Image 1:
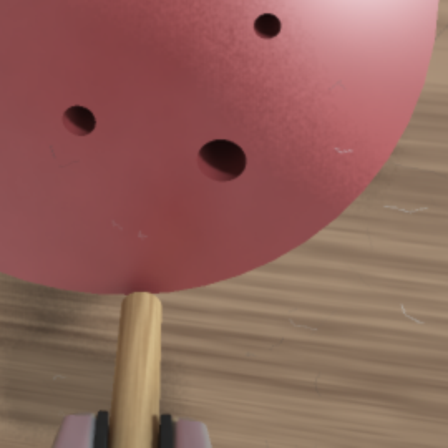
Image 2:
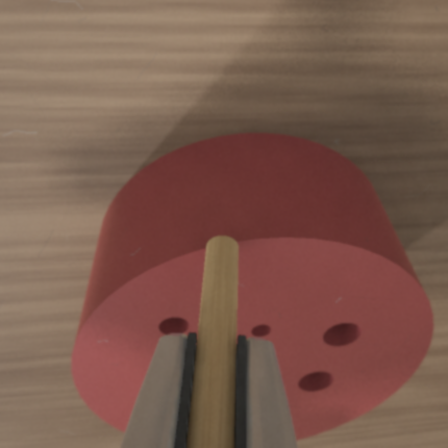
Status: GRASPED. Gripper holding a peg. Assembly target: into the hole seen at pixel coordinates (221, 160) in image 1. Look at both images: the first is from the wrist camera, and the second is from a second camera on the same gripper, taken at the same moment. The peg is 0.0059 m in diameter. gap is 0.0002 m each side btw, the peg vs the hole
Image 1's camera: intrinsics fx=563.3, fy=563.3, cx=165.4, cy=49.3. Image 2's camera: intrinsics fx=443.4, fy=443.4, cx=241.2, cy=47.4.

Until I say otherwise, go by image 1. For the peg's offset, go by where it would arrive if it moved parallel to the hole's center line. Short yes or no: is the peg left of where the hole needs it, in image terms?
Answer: Yes

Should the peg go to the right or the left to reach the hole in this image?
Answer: The right

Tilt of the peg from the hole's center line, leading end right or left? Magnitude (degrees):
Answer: 6° left

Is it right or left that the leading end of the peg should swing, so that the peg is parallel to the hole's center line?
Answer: Right

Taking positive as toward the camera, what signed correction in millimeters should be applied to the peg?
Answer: +26 mm

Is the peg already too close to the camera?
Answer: No
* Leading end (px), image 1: (141, 306)
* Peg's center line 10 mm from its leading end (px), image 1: (137, 370)
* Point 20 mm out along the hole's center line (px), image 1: (215, 275)
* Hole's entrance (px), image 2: (173, 326)
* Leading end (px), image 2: (222, 247)
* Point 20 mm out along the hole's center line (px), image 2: (169, 445)
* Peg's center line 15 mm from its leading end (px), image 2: (217, 328)
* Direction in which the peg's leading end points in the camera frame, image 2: [0.01, -0.42, 0.91]
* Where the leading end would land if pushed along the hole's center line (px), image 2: (222, 241)
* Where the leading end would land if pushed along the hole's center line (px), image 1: (142, 299)

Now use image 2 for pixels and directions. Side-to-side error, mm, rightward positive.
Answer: 10 mm

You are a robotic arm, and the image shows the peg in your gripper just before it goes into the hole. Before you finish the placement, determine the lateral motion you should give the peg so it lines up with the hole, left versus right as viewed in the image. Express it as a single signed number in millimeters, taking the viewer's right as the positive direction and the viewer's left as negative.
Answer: -10 mm

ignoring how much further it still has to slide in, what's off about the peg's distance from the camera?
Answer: it's too close

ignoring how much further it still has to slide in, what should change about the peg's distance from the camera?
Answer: make it farther

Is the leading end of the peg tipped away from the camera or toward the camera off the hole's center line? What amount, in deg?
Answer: 2° away

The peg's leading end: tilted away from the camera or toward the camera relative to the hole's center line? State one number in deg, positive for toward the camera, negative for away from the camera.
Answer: -2
